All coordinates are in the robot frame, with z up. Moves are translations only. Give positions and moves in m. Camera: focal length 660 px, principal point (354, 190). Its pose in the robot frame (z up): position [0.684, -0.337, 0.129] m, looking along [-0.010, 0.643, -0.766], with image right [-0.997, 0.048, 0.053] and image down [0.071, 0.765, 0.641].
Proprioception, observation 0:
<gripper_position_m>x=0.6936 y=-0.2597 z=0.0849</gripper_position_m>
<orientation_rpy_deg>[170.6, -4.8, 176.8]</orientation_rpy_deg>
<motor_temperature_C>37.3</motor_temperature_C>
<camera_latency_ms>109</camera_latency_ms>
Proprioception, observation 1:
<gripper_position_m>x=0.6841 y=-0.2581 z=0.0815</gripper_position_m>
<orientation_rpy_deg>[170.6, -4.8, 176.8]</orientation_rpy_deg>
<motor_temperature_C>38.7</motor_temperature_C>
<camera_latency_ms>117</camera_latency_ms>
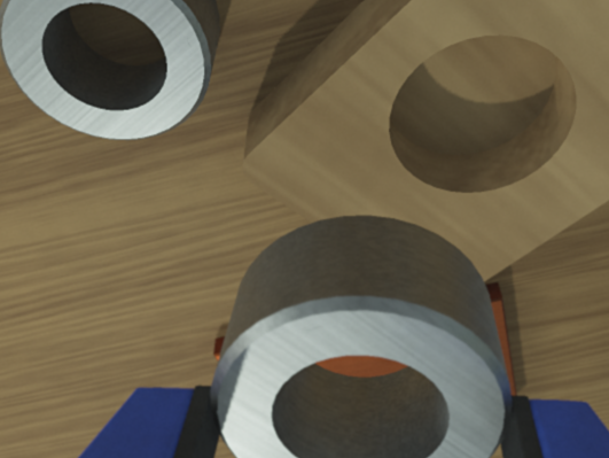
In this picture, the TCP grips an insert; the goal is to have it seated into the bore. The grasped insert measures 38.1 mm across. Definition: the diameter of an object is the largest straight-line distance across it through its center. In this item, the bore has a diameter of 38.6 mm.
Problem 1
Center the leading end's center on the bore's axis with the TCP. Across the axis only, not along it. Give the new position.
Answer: x=0.6563 y=-0.2585 z=0.0815

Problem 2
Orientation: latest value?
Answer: [170.6, -4.8, 176.8]

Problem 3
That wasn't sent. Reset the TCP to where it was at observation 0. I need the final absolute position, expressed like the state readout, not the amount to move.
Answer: x=0.6936 y=-0.2597 z=0.0849

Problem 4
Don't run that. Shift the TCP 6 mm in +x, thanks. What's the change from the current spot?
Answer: x=0.0060 y=0.0000 z=0.0000
